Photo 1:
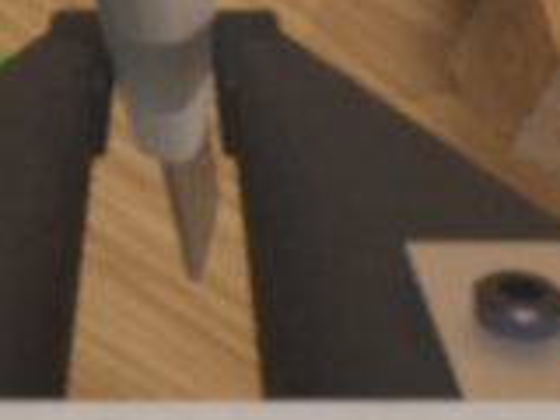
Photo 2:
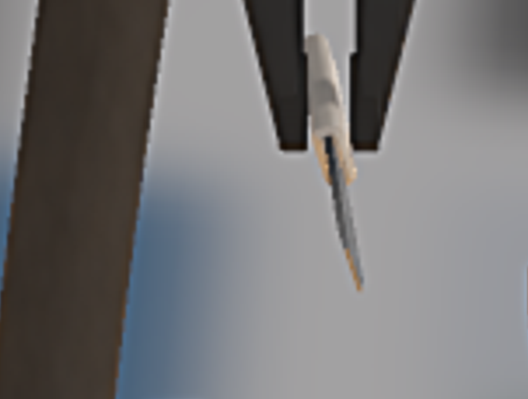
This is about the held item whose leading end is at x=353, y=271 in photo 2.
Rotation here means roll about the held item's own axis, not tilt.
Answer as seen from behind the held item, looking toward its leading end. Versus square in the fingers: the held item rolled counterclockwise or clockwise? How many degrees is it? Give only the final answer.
Clockwise, 15.1°

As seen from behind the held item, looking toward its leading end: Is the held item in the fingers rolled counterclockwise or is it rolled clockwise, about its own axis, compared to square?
Clockwise

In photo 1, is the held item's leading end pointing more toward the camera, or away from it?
Away
